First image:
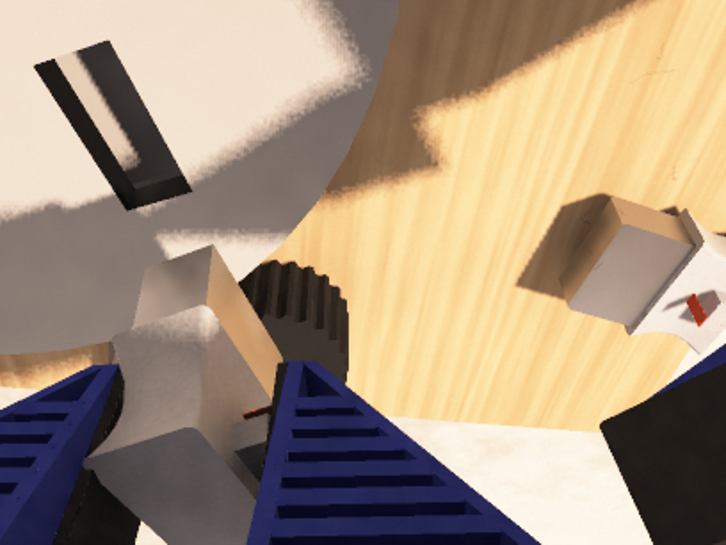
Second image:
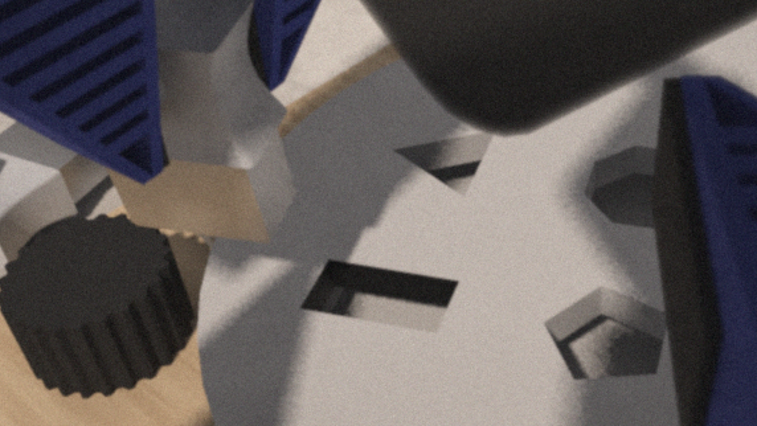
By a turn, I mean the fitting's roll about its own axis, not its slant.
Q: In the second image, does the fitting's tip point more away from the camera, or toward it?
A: away
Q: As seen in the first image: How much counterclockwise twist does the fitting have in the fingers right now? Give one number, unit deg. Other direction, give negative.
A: 18
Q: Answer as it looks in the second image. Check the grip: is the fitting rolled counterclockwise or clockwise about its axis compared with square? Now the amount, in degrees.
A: 18° counterclockwise
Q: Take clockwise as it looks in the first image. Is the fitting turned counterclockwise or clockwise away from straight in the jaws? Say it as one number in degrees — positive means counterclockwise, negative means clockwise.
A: 18
